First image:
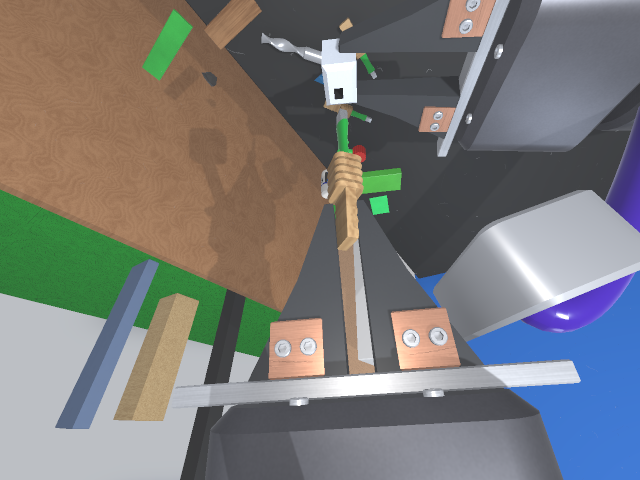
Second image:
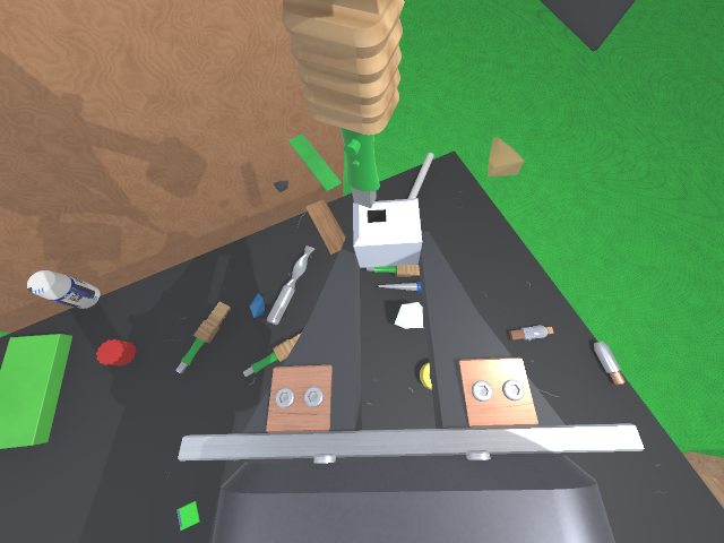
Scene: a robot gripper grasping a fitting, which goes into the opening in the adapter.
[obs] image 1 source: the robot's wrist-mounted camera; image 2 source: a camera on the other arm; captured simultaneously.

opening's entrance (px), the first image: (338, 93)
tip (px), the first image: (341, 113)
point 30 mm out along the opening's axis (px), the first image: (339, 136)
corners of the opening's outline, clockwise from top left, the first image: (333, 88), (342, 87), (343, 98), (334, 99)
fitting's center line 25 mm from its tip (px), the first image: (343, 149)
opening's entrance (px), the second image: (376, 216)
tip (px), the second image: (365, 200)
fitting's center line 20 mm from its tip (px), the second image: (359, 154)
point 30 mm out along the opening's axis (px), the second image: (369, 152)
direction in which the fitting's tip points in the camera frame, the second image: [0.05, 0.33, 0.94]
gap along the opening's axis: 11 mm
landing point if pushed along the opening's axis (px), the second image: (368, 220)
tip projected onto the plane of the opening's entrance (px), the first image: (341, 98)
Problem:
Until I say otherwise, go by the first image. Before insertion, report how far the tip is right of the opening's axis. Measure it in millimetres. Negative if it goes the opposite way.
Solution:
1
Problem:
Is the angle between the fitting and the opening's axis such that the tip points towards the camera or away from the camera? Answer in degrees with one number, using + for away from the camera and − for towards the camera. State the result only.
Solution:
2
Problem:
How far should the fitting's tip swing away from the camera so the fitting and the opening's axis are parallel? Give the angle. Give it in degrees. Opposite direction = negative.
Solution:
-2
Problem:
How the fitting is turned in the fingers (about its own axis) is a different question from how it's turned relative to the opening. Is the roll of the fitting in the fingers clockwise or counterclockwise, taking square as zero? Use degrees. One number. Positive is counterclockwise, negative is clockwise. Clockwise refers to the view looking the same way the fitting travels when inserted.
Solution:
-25
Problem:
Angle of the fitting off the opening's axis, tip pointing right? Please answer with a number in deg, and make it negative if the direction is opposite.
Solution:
-1
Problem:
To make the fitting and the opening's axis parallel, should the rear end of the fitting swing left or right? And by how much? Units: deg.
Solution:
1° left
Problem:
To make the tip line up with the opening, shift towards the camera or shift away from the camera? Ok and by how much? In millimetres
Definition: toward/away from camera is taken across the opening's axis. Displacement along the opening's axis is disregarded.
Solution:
3 mm towards
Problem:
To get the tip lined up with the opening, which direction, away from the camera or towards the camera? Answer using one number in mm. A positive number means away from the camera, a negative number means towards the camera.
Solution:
-3
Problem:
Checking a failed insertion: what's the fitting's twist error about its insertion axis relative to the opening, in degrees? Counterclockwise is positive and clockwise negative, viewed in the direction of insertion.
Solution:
-25°
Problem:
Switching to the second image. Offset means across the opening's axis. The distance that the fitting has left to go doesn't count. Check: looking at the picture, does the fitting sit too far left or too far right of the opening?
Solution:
Too far left
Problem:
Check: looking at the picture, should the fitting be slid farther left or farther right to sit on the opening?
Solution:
Farther right
